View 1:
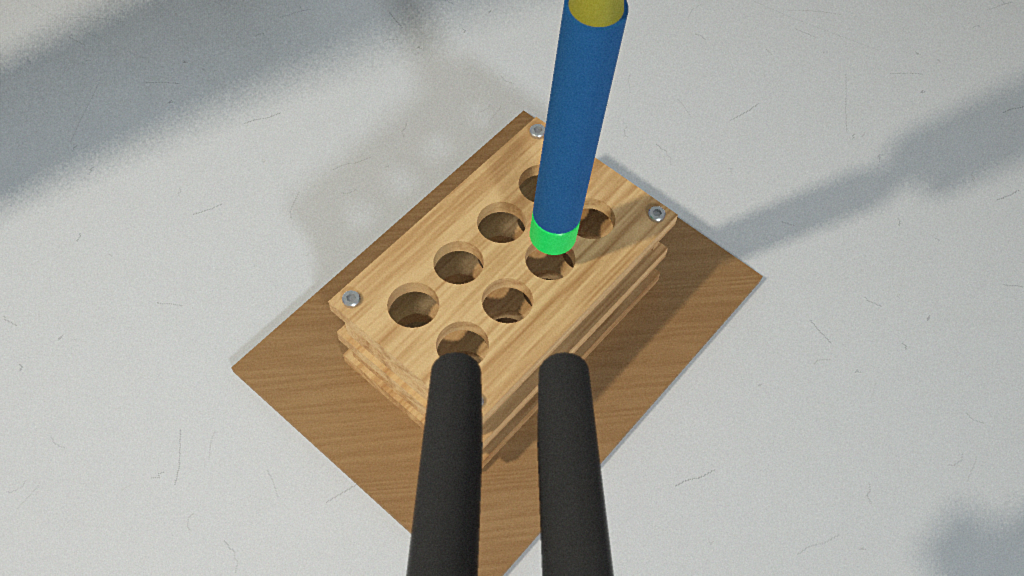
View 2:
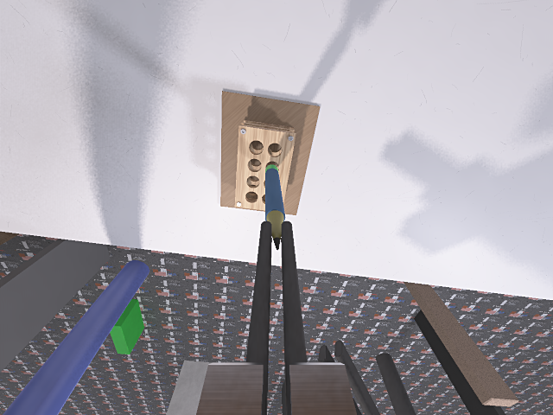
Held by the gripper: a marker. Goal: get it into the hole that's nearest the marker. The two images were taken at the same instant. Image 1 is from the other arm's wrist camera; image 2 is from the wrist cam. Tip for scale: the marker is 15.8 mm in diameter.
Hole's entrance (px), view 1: [550, 258]
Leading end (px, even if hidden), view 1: [552, 236]
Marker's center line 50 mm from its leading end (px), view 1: [569, 146]
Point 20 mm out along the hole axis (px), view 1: [553, 226]
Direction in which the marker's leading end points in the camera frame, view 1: [-0.06, 0.48, 0.88]
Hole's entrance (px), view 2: [272, 168]
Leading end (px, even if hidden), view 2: [271, 170]
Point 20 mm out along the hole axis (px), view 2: [272, 173]
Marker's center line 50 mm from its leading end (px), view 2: [273, 187]
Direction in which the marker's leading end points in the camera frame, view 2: [-0.04, -0.49, 0.87]
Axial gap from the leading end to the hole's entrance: 12 mm
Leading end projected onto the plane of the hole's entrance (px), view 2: [271, 167]
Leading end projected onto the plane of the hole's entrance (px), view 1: [550, 255]
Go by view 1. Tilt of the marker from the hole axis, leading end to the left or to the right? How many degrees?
Left, 2°
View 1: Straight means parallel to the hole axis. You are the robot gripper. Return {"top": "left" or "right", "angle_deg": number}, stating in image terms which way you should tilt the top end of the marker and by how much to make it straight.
{"top": "left", "angle_deg": 2}
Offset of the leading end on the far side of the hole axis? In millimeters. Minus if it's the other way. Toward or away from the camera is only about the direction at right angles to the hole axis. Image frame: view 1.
1
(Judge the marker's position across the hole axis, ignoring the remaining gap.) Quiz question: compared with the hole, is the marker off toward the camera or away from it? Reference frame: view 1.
Away from it
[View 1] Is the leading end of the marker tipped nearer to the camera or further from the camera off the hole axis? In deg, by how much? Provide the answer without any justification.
Further, 1°
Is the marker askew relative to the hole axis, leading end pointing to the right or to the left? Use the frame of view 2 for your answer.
Left
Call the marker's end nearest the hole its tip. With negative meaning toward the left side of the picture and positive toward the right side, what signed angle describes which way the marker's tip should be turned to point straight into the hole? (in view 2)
+3°
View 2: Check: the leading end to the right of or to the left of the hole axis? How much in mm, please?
Left, 1 mm
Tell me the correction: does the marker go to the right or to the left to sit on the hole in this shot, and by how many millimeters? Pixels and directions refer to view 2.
To the right, 1 millimeter
